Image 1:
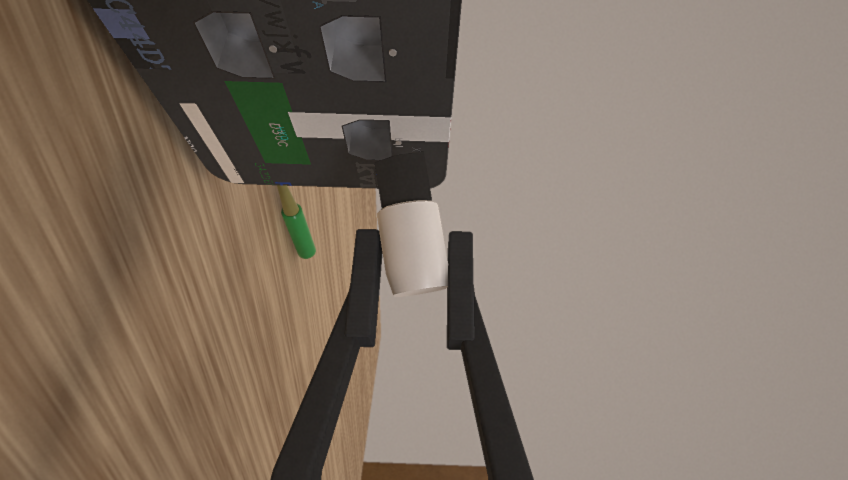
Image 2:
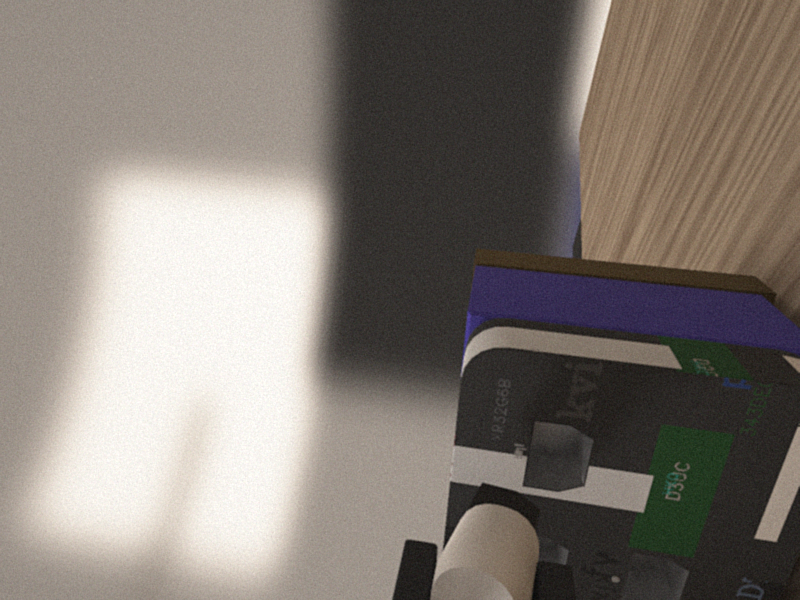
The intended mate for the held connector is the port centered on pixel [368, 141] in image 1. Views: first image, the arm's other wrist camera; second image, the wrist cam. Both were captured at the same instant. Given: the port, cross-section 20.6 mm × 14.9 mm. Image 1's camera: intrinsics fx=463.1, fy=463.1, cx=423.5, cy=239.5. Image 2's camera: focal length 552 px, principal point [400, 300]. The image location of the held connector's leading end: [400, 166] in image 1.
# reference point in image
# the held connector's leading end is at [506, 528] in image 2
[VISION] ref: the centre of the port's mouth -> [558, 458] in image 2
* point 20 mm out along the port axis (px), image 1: [362, 191]
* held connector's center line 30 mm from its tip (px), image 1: [416, 264]
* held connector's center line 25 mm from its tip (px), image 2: [485, 585]
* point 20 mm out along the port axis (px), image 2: [565, 514]
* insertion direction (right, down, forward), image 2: [0.18, -0.37, 0.91]
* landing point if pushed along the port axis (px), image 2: [506, 481]
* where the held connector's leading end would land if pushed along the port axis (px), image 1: [403, 122]
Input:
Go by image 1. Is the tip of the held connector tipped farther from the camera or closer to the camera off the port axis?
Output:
closer
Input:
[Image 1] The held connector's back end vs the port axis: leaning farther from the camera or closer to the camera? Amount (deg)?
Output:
farther, 15°
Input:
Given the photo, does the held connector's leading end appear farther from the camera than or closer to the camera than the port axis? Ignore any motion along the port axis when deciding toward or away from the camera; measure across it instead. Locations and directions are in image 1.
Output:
closer
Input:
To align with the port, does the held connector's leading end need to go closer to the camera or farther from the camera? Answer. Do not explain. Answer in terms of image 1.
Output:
farther
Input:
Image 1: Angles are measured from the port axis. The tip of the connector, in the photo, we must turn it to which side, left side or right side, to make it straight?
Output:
right
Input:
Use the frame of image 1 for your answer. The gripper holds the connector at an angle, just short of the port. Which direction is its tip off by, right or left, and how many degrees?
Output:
Left, 13 degrees
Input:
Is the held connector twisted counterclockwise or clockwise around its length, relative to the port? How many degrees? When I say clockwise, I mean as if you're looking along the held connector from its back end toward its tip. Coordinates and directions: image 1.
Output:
counterclockwise, 1°
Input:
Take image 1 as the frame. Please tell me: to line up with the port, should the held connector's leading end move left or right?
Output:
left
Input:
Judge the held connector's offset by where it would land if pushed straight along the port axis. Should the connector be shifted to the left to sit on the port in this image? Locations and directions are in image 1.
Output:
Yes
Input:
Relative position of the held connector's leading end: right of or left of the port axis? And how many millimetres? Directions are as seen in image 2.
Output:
left, 14 mm
